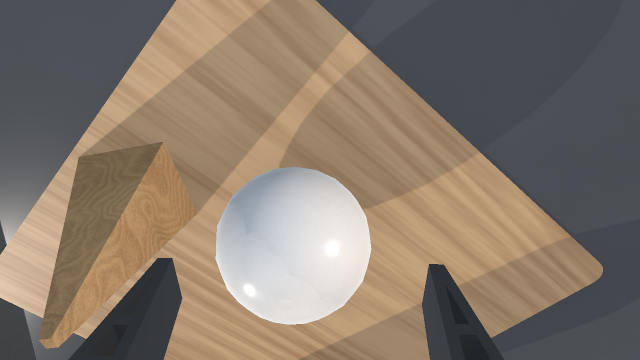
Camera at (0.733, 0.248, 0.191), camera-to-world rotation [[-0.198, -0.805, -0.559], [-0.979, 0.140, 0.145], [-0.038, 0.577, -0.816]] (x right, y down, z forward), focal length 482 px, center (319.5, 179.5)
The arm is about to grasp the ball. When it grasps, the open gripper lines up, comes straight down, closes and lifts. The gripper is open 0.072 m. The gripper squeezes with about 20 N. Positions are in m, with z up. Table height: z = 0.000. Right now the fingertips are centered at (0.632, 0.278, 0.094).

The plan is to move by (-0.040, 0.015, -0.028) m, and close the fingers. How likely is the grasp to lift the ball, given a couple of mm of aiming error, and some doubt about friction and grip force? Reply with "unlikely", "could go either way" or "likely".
unlikely
